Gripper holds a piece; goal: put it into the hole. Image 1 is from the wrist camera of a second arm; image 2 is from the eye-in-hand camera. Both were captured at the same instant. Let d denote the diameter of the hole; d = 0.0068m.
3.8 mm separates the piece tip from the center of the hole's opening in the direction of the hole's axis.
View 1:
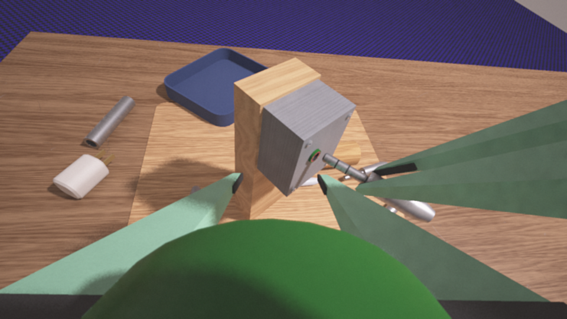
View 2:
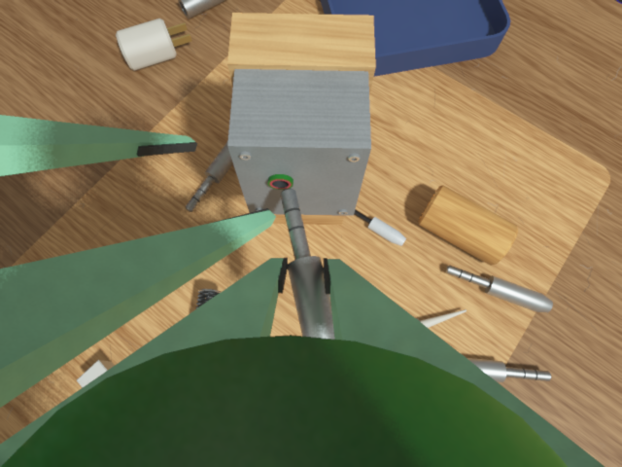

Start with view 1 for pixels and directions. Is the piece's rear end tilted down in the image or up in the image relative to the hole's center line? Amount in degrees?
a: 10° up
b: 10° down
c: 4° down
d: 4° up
a
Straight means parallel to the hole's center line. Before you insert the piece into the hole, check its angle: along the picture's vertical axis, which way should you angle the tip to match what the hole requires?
Up
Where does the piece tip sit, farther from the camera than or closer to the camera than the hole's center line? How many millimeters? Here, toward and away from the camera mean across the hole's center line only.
farther, 0.5 mm
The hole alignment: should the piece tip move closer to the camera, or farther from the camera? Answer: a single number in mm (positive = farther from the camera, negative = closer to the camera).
-0.5
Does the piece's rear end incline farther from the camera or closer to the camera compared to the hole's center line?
farther
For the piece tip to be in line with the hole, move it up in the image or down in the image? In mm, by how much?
down, 3.5 mm
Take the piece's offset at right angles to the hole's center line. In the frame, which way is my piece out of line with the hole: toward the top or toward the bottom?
top
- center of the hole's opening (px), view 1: (315, 156)
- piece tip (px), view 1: (323, 156)
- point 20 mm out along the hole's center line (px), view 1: (339, 176)
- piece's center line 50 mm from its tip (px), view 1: (396, 197)
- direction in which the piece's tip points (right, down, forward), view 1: [-0.84, -0.50, 0.23]
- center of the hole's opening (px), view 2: (280, 184)
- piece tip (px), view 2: (287, 190)
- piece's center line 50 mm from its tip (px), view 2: (316, 314)
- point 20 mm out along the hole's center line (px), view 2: (278, 230)
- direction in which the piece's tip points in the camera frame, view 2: [-0.22, -0.92, 0.32]
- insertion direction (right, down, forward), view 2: [0.01, -0.94, 0.34]
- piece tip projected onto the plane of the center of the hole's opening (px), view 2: (287, 182)
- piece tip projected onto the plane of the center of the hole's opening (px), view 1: (319, 152)
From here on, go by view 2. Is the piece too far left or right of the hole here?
right
